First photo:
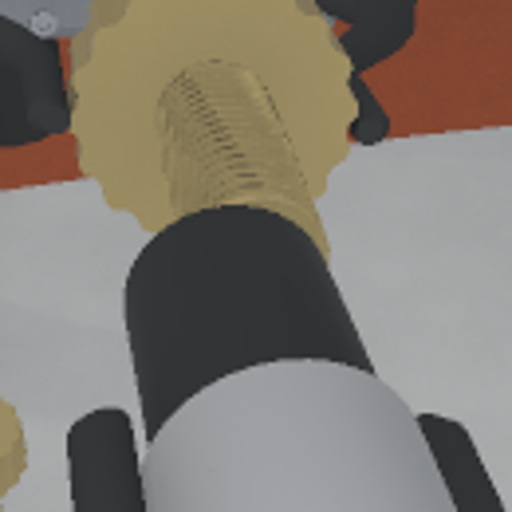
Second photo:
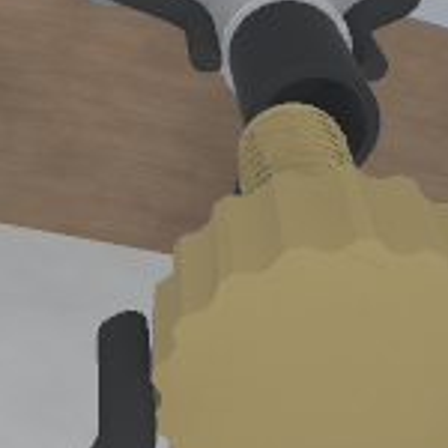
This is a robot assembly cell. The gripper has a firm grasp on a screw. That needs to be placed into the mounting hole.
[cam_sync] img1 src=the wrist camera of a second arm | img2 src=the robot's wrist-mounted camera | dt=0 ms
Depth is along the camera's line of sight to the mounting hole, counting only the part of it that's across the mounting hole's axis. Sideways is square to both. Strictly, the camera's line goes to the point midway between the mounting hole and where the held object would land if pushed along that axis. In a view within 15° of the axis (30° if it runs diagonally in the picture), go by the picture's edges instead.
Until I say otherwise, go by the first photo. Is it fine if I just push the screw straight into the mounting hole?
No. Swing the screw's back end 2.4° left, pivoting on its tip. Shift the screw 4.2 mm left and 2.0 mm closer to the camera. Then slide it straight in.
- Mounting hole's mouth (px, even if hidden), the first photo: (226, 296)
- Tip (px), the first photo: (258, 262)
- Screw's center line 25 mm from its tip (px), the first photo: (228, 162)
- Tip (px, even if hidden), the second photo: (291, 150)
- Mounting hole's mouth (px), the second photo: (314, 127)
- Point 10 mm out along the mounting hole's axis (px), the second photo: (326, 159)
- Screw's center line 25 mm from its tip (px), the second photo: (311, 245)
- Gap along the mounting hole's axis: 7.6 mm
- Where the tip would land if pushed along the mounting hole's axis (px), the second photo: (284, 126)
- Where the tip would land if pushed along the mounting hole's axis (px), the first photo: (272, 299)
